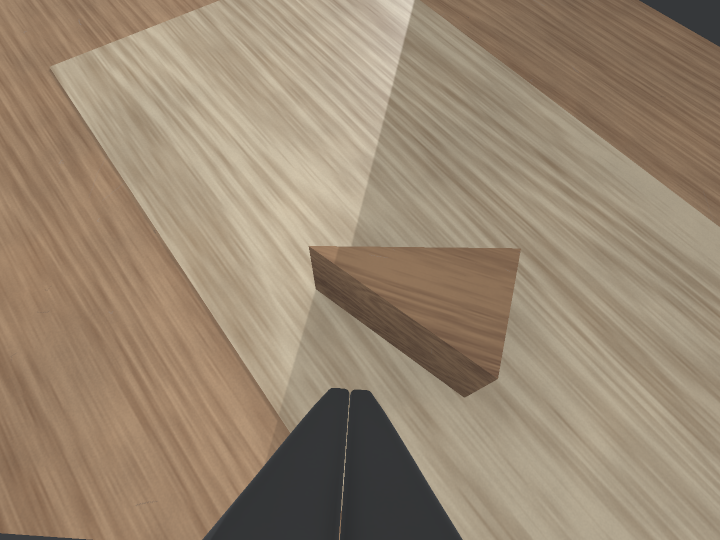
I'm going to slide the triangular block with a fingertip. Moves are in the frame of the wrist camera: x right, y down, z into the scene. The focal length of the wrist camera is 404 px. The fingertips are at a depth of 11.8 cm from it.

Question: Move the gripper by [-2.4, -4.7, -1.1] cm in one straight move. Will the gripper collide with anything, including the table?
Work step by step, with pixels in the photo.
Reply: Path of the gripper's tip: [348, 413] to [255, 252]
Height above the table: 3.1 cm to 6.1 cm
Nothing is in the way.
Answer: No

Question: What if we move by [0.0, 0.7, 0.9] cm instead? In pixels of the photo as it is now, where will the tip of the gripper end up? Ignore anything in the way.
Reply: [349, 427]

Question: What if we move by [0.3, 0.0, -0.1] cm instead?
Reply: [358, 414]

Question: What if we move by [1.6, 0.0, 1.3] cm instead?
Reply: [399, 399]
